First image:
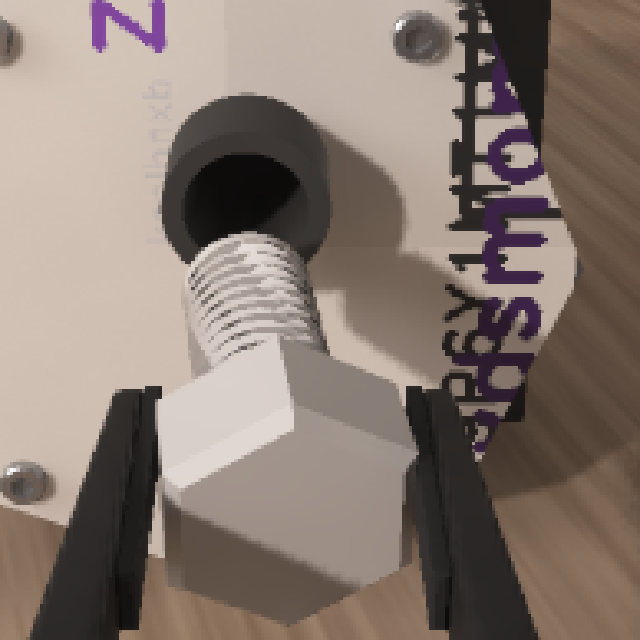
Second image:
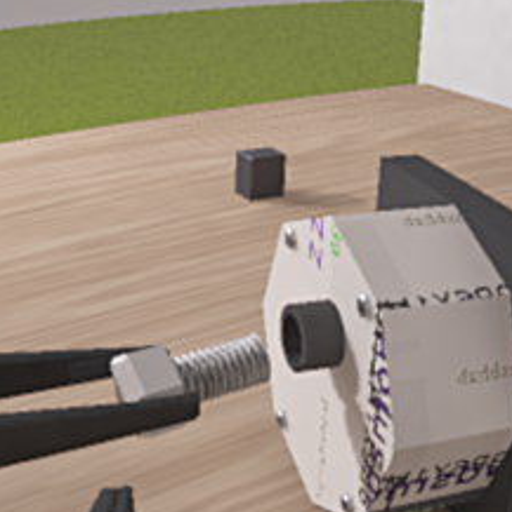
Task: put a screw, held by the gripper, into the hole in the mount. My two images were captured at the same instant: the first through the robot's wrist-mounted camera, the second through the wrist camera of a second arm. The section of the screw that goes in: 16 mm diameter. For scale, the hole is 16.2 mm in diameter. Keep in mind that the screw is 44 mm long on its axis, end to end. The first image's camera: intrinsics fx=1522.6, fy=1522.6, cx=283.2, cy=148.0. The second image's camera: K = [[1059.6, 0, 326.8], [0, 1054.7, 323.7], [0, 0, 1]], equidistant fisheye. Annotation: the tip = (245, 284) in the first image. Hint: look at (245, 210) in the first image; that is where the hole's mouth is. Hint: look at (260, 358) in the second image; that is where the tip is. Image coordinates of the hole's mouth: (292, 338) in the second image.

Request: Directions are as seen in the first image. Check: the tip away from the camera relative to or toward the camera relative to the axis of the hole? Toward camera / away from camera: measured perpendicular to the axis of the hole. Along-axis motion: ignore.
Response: Away
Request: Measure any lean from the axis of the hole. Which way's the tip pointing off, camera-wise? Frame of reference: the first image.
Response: Toward the camera.
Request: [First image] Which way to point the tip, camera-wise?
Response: Away from the camera.
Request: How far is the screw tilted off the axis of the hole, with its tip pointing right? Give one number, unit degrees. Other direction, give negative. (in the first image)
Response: -8
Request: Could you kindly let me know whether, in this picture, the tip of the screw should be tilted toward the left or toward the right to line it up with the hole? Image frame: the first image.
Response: The tip should be tilted toward the right.
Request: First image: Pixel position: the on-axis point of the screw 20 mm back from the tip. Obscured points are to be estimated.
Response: (264, 382)
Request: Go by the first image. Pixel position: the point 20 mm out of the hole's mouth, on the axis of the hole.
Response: (241, 284)
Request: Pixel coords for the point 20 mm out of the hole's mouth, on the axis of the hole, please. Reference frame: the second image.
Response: (230, 347)
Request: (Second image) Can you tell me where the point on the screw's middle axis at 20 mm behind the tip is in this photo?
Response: (201, 376)
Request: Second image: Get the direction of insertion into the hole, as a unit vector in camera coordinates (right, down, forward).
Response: [0.91, -0.12, 0.39]
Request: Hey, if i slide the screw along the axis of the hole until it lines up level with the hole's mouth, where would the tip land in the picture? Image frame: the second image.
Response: (291, 353)
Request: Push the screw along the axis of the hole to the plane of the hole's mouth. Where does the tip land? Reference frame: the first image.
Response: (247, 247)
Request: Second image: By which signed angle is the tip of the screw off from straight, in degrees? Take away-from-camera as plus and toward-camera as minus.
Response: +4°
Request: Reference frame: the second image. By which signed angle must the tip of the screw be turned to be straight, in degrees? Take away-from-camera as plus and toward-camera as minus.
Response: -4°
